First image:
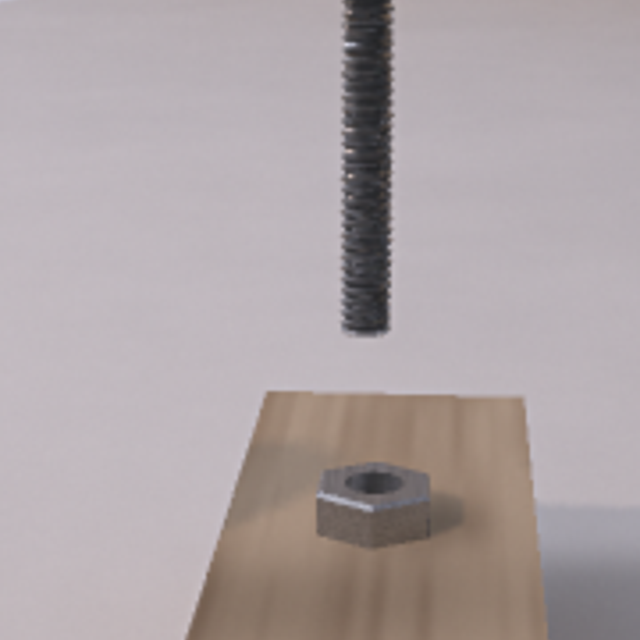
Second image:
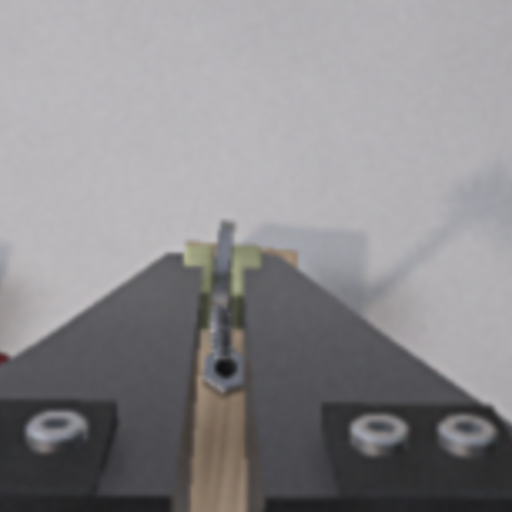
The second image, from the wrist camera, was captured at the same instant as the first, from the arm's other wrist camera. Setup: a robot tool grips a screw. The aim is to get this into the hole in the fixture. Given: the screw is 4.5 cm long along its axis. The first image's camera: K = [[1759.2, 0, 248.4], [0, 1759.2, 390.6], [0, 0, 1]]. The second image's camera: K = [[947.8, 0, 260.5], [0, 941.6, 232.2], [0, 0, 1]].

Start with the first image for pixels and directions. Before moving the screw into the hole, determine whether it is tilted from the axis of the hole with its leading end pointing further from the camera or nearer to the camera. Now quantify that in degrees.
0 deg

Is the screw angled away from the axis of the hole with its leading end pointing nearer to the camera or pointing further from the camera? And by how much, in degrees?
0 deg

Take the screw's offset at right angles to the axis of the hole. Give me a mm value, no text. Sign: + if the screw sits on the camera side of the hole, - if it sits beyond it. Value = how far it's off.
4

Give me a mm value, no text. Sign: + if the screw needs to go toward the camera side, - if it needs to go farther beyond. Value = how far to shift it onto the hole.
-4
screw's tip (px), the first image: (365, 331)
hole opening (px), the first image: (374, 482)
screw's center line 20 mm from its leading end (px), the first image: (367, 124)
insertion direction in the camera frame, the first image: [0.01, 0.95, 0.32]
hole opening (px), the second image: (226, 367)
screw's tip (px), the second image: (221, 350)
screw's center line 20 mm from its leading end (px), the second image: (222, 308)
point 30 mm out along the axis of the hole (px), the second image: (227, 309)
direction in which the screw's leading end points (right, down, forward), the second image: [-0.04, 0.57, 0.82]
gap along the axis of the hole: 17 mm
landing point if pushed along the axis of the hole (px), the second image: (221, 381)
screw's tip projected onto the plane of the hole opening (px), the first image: (364, 497)
